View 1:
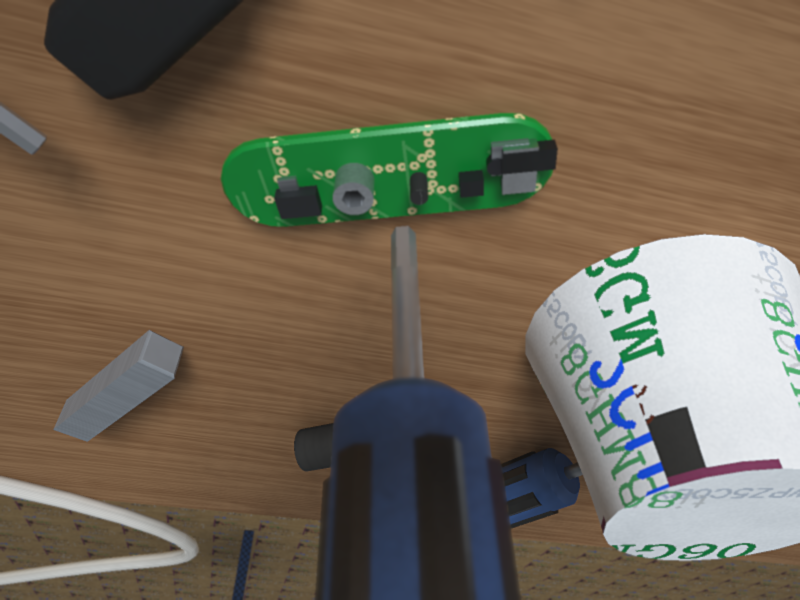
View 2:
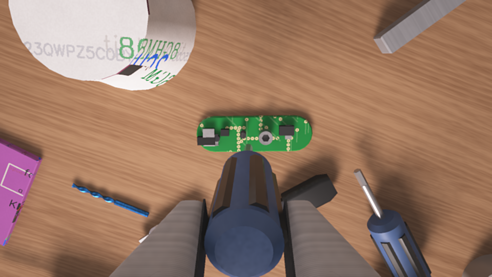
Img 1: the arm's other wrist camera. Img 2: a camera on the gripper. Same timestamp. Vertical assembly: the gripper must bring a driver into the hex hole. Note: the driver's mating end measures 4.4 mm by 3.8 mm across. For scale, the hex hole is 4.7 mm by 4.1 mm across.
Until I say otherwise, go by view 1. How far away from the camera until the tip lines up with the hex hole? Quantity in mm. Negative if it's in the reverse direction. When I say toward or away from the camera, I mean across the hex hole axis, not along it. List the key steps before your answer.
View 1: tip at (403, 233), hex hole at (353, 199)
View 2: tip at (248, 147), hex hole at (265, 138)
Let g be the gap along the axis, d the offset away from view 1's camera, and s the offset to the right in view 1
s ≈ 9.5 mm
In view 1 it looks 5.2 mm out along the axis: 0.63 g + 0.78 d - 0.05 s = 5.2
In view 2 it looks 2.7 mm out along the axis: 0.27 g - 0.89 d - 0.37 s = 2.7
Solving: g = 12.8 mm, d = -3.1 mm
Answer: 3.1
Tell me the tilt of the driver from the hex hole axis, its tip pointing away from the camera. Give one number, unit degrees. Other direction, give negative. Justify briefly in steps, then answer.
If it were straight, the driver would be seen about 42° from end-on
It's seen about 42° from end-on
Its back end leans 42 - 42 = 0°
Answer: 0
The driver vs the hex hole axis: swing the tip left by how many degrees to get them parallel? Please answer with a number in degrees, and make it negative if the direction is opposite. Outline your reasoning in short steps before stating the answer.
Tip at (403, 233)
50 mm back along its center line: (413, 514)
If it were straight, that would be at (405, 513)
The difference has a component of 8.1 px right
At about 8.29 px/mm, that's 8.1 / 8.29 = 1.0 mm
Its back end leans asin(1.0 / 50) = 1° that way, so its tip points left
Answer: -1
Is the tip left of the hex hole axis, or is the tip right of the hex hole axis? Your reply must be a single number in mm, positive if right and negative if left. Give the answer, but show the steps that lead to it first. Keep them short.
Tip at (403, 233), hex hole at (353, 199)
Gap along the axis ≈ 12.9 mm
Pushed straight in, it lands at (402, 188)
Its miss has a component of 49.1 px right
Scale that way ≈ 5.15 px/mm
Offset = 49.1 / 5.15 = 9.5 mm
Answer: 9.5
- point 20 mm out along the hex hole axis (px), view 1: (347, 272)
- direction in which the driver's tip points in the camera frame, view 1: [-0.02, -0.75, 0.66]
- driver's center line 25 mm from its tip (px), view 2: (247, 163)
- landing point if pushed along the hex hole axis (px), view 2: (248, 140)
